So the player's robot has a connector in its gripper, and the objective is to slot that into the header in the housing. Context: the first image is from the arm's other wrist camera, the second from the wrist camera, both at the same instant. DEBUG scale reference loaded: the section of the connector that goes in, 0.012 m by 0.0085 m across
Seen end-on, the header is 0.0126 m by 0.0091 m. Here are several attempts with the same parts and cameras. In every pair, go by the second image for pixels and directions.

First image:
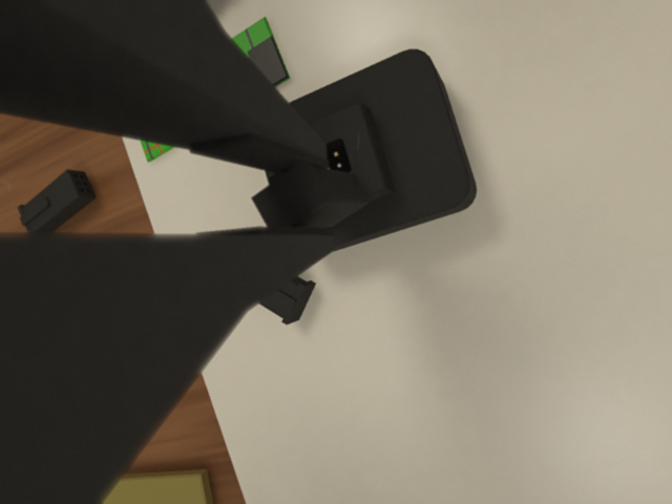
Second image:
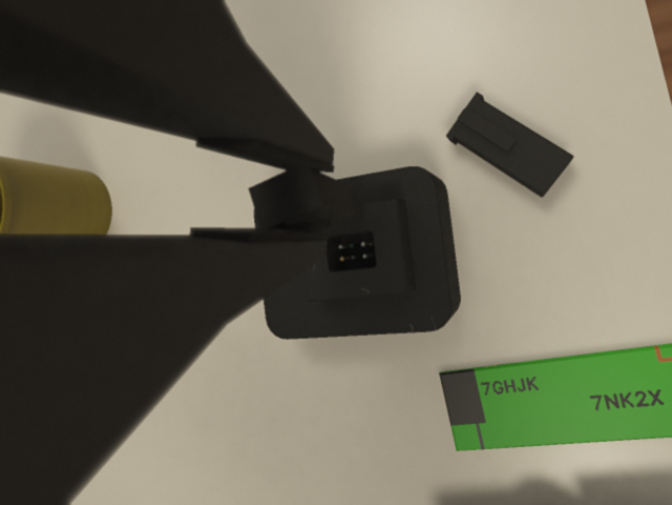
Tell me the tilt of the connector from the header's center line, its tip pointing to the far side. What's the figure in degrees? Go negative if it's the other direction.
+1

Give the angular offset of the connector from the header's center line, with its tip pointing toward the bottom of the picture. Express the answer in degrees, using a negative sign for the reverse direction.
+3

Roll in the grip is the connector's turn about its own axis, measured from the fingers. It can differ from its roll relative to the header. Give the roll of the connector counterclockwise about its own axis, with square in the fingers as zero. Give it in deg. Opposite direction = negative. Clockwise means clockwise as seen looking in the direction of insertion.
+26

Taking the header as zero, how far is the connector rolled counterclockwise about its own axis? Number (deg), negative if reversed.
+13

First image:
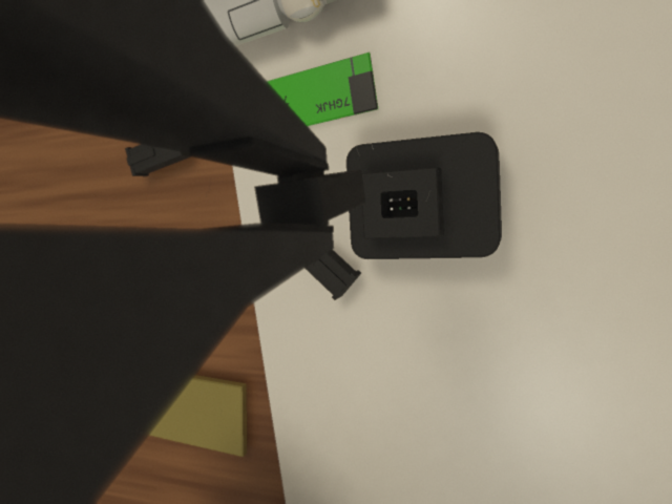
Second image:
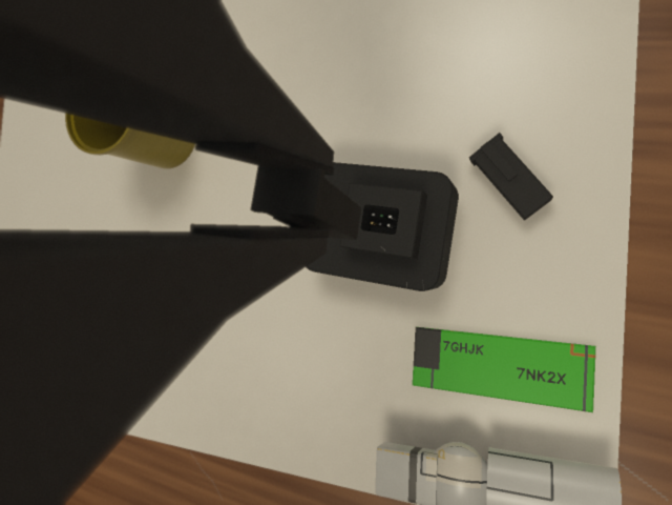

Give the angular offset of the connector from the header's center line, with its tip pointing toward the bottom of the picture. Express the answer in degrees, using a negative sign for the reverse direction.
+6

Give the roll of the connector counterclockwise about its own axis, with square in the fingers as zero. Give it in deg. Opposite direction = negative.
0

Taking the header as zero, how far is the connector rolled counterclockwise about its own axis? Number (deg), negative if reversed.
+3

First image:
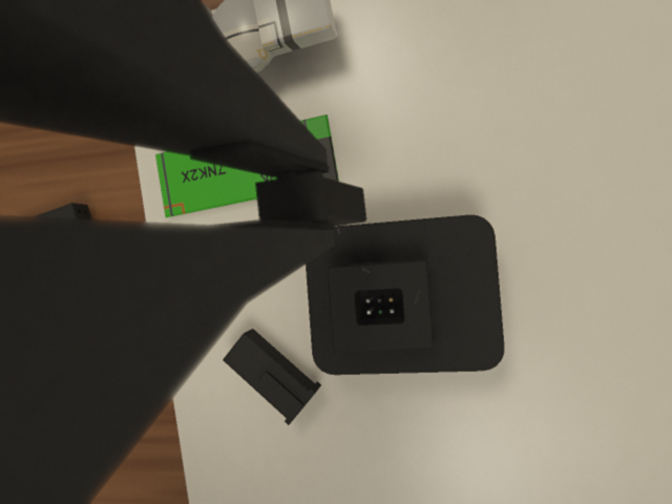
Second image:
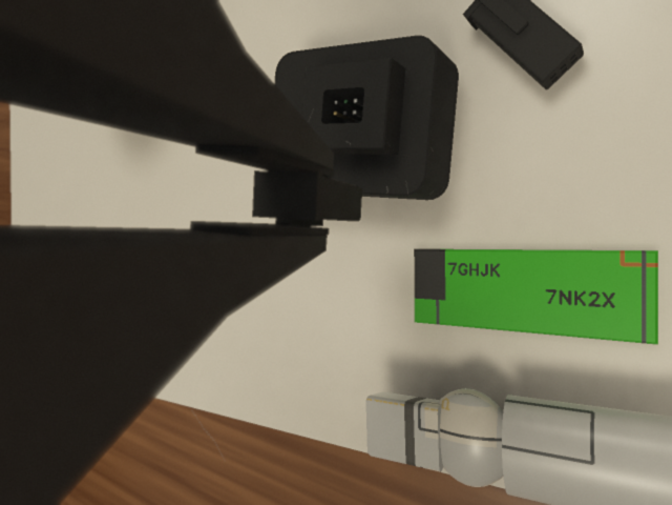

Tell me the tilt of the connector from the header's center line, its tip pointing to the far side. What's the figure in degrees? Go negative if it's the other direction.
+10

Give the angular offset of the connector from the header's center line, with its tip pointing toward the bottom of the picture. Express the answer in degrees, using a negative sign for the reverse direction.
+3

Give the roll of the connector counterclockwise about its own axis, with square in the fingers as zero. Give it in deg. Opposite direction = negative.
+2

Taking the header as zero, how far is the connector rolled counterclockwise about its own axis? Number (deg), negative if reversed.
+2

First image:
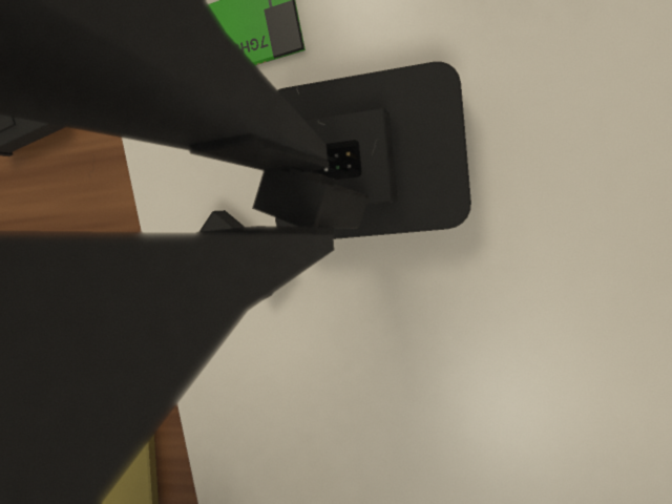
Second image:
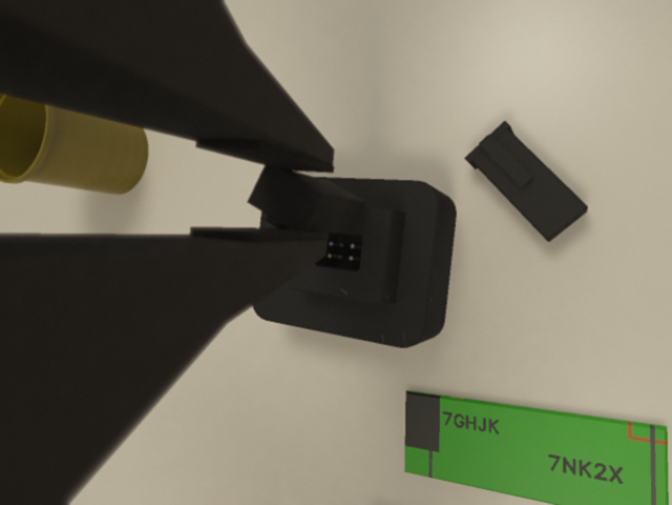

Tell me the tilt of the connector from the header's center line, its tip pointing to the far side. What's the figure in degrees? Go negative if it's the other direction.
+7

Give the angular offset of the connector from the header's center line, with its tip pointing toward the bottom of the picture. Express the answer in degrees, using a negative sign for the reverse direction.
-4

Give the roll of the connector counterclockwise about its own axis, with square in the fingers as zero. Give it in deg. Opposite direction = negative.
-24

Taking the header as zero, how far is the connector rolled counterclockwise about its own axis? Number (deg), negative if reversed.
-24
